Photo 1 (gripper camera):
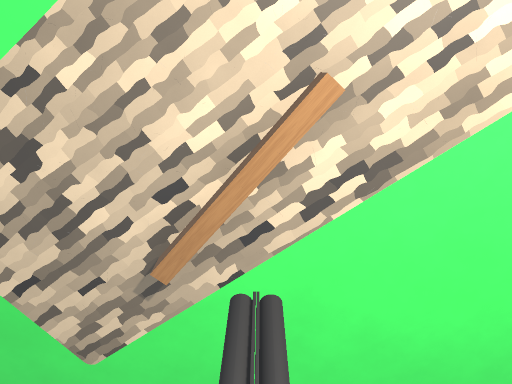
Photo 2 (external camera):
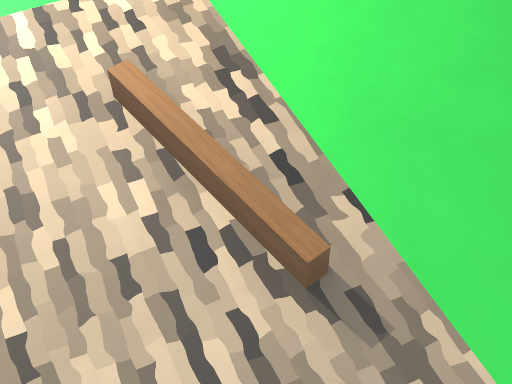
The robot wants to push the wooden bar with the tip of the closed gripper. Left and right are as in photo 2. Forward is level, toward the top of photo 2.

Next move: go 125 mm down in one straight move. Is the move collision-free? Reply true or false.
true
